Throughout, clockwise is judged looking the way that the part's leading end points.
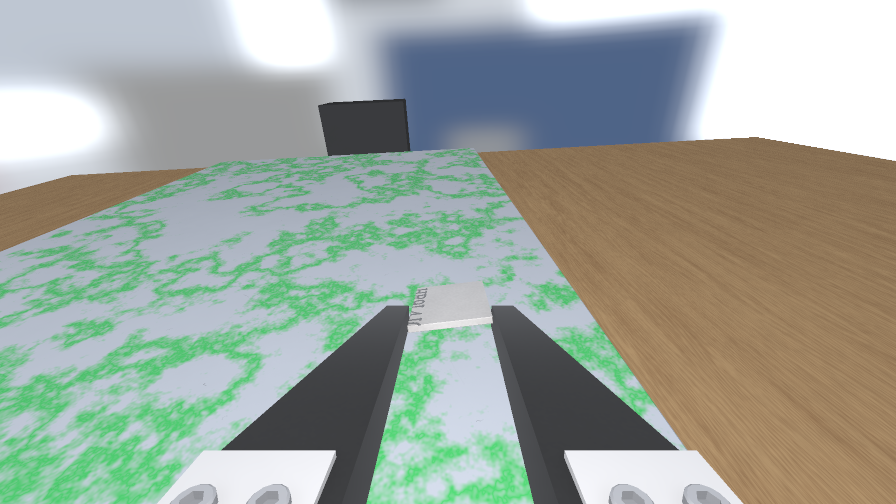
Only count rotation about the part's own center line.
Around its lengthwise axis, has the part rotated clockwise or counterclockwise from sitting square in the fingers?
counterclockwise
